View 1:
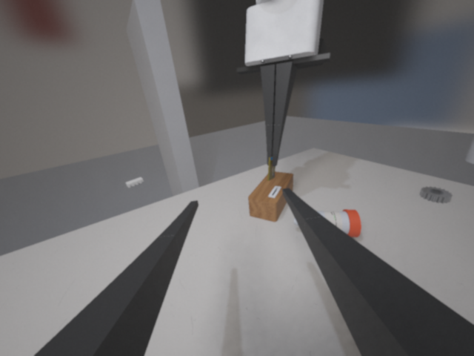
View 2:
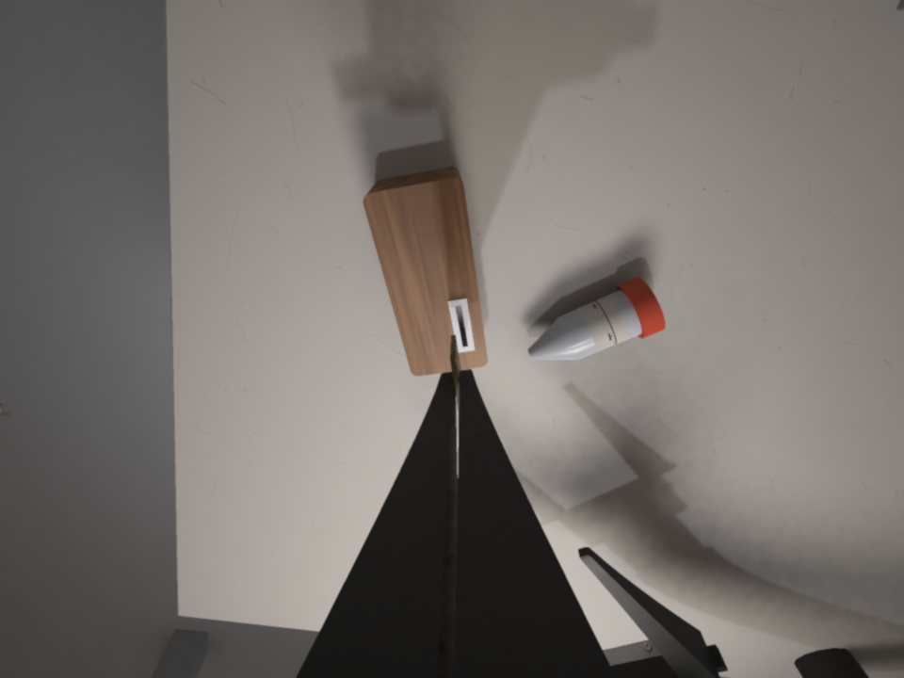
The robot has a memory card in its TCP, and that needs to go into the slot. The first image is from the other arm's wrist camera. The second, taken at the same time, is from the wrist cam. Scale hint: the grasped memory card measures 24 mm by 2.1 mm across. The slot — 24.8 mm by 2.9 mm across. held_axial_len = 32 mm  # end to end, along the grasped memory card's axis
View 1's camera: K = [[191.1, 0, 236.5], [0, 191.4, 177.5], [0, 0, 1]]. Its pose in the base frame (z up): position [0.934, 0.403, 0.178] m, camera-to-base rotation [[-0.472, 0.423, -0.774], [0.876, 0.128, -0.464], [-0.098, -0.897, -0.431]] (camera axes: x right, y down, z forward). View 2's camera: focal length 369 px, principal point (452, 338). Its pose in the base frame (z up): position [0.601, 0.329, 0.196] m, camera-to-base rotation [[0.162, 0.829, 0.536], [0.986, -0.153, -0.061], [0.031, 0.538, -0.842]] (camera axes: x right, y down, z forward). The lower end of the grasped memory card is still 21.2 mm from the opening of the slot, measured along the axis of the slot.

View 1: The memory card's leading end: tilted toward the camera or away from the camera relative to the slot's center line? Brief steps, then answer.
If it were straight, the memory card would be seen about 63° from end-on
It's seen about 78° from end-on
Its rear end leans 78 - 63 = 15° away from the camera, so its leading end points toward the camera
Final answer: toward
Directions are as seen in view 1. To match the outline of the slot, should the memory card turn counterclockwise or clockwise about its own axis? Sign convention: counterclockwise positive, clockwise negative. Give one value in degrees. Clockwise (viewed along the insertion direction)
1
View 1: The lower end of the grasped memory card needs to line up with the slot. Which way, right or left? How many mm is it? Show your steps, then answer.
Leading end at (271, 179), slot at (275, 191)
Gap along the axis ≈ 21.2 mm
Pushed straight in, it lands at (271, 192)
Its miss has a component of 3.7 px left
Scale that way ≈ 0.69 px/mm
Offset = 3.7 / 0.69 = 5.4 mm
Final answer: 5.4 mm right
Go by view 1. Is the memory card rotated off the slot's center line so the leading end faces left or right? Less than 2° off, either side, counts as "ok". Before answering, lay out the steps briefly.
Leading end at (271, 179)
20 mm back along its center line: (272, 165)
If it were straight, that would be at (270, 166)
The difference has a component of 1.3 px right
At about 0.73 px/mm, that's 1.3 / 0.73 = 1.8 mm
Its rear end leans asin(1.8 / 20) = 5° that way, so its leading end points left
Final answer: left
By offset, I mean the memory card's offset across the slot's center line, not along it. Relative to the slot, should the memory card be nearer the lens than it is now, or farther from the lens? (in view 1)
Farther
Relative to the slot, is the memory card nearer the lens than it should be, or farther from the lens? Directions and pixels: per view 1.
Nearer
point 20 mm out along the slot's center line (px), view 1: (274, 179)
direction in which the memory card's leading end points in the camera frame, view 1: [-0.03, 0.98, 0.21]
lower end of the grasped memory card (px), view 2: (457, 359)
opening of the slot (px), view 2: (462, 326)
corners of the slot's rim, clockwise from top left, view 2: (455, 306), (461, 305), (468, 346), (462, 347)
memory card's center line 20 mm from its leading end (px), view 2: (457, 375)
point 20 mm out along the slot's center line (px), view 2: (464, 348)
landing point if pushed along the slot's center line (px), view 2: (455, 335)
